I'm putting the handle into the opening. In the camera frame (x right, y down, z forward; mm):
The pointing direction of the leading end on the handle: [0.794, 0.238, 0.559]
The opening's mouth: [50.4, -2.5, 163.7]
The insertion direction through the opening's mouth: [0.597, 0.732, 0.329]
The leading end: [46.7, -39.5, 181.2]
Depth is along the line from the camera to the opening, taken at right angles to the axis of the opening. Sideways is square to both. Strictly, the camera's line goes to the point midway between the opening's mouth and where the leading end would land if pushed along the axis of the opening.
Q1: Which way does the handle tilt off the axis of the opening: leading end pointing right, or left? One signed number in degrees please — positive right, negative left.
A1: 20
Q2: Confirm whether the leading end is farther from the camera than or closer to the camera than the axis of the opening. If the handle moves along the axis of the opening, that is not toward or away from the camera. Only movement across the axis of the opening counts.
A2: farther
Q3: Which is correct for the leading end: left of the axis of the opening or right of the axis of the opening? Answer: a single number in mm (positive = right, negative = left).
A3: 11
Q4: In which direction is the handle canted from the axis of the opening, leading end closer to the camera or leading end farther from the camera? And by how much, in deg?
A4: farther, 27 degrees
